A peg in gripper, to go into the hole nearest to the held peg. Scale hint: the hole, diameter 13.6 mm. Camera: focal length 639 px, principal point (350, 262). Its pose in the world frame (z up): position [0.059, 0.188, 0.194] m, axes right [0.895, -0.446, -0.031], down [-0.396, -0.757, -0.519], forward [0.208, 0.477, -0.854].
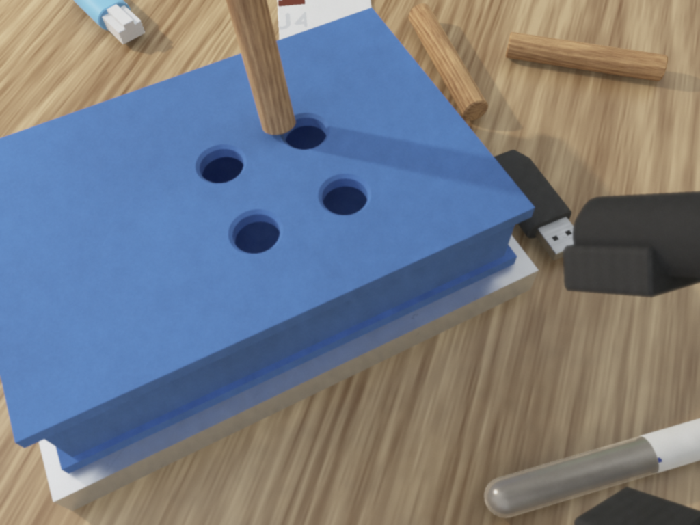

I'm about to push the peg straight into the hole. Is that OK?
Not yet. Swing the peg's upper end 4.2° to the right and 13.5° nearer to the camera, pivoting on its bottom. Shift the peg 7.7 mm to the right and 2.3 mm nearer to the camera. Then push it straight in.
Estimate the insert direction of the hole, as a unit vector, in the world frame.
[0.00, 0.00, -1.00]
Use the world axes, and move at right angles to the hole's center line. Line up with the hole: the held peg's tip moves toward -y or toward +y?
-y
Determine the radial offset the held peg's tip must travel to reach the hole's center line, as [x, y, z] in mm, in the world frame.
[6.7, -4.5, 0.0]
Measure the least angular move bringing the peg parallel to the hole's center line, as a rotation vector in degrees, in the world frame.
[14, 0, 0]
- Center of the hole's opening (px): (305, 131)
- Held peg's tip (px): (279, 126)
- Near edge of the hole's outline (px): (307, 147)
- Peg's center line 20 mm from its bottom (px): (264, 68)
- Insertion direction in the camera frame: [0.03, 0.52, 0.85]
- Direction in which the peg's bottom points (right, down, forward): [0.14, 0.69, 0.71]
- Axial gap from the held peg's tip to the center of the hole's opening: 1.3 mm
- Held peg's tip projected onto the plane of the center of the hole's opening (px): (279, 129)
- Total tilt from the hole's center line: 14.1°
